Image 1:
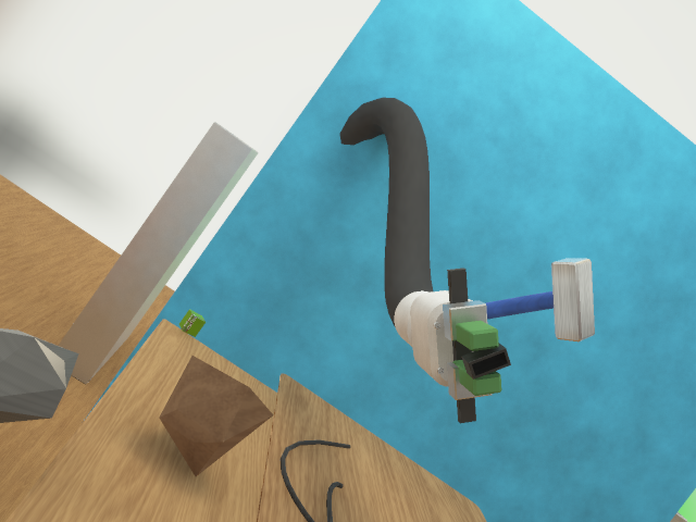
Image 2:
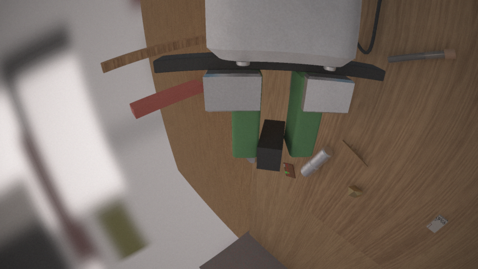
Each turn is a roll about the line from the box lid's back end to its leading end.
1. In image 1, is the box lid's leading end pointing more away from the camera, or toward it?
toward

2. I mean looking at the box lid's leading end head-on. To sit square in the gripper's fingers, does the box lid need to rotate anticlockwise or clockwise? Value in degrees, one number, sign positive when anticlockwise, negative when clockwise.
-14.2

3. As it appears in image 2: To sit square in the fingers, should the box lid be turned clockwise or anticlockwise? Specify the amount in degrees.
14.2° anticlockwise
